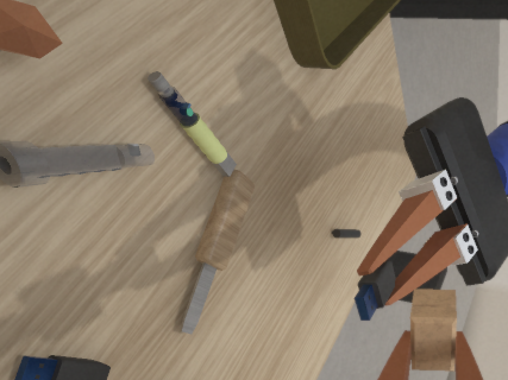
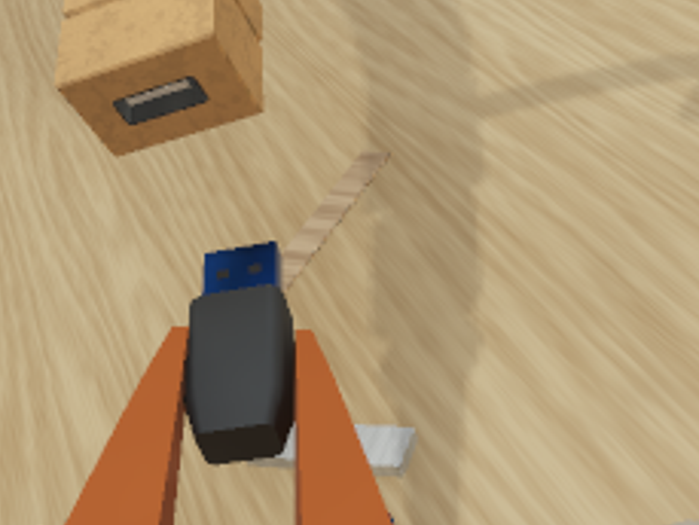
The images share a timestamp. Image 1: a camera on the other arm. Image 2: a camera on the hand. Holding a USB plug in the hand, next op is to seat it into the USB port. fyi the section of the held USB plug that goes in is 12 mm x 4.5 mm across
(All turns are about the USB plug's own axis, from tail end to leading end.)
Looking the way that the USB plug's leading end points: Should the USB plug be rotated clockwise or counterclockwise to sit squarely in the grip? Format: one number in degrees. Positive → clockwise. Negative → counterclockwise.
15

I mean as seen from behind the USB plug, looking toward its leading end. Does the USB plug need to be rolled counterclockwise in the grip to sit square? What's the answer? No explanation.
No

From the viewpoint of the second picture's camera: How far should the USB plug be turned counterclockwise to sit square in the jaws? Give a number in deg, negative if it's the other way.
-15

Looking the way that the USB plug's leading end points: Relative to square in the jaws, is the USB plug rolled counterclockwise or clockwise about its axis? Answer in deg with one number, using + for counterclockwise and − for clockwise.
15
